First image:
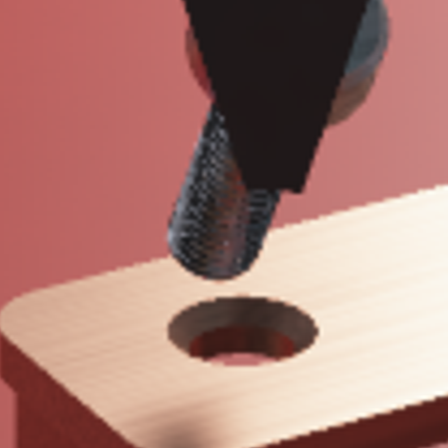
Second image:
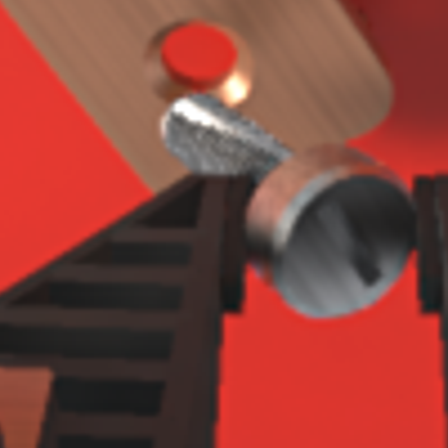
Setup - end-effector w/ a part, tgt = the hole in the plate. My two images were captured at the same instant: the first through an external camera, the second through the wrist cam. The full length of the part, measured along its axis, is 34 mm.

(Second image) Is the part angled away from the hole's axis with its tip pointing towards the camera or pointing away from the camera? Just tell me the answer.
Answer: away
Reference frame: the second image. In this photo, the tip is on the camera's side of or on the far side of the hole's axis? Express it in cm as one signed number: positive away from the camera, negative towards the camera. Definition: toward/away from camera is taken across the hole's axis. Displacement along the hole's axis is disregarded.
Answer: 0.24
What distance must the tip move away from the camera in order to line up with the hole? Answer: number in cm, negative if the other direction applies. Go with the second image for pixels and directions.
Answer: -0.24
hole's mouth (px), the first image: (242, 330)
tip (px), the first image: (212, 242)
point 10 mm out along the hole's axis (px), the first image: (243, 221)
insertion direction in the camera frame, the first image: [-0.03, 0.91, 0.42]
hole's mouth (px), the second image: (198, 66)
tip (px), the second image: (193, 125)
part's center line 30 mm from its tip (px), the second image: (330, 229)
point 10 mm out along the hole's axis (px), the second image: (190, 116)
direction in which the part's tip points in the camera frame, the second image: [-0.51, -0.19, 0.84]
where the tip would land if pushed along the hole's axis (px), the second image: (199, 85)
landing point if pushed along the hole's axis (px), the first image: (212, 330)
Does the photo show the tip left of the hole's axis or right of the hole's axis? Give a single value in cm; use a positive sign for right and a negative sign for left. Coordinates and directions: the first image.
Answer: -0.25
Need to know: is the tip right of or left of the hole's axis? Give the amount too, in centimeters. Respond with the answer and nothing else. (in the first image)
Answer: left, 0.25 cm
